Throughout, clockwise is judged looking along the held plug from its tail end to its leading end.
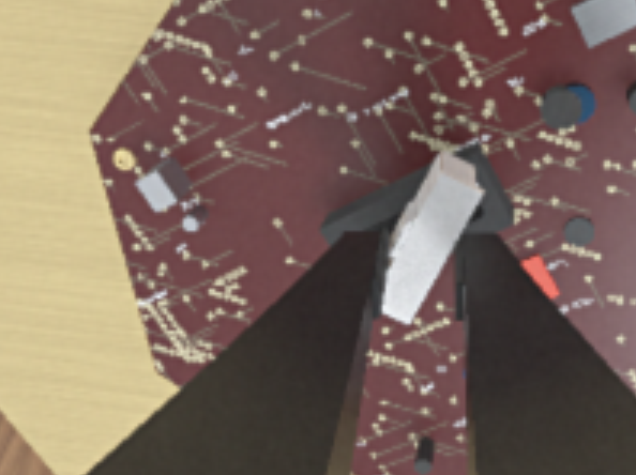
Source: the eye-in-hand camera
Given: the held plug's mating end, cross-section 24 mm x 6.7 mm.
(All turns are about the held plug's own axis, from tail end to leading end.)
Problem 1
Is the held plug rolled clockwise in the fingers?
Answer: yes

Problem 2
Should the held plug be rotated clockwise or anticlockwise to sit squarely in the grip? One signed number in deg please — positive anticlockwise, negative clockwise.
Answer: +26
